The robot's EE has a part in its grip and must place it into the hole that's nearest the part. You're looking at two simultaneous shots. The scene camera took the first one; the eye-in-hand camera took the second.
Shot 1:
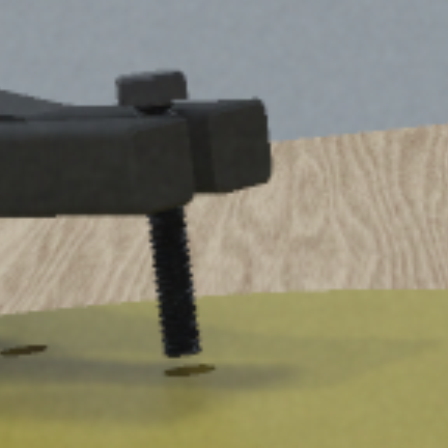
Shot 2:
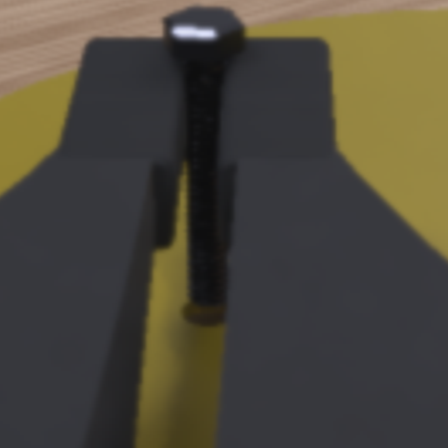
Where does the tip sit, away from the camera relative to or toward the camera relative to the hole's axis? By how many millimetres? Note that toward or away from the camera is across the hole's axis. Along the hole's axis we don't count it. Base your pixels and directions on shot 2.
Toward, 0.6 mm

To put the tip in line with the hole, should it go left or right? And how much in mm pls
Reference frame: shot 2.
0.0 mm
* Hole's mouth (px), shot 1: (189, 370)
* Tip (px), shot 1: (182, 353)
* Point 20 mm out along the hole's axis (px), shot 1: (164, 165)
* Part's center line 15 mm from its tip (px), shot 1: (164, 199)
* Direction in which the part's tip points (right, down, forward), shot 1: [0.10, 0.96, 0.26]
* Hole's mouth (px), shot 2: (209, 311)
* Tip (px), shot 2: (209, 298)
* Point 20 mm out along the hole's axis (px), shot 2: (206, 109)
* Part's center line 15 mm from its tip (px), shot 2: (206, 147)
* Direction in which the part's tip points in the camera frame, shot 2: [0.00, 0.92, 0.40]
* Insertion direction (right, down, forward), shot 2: [0.00, 0.91, 0.40]
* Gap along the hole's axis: 1.7 mm
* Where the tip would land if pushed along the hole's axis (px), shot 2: (209, 314)
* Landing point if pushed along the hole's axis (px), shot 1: (184, 370)
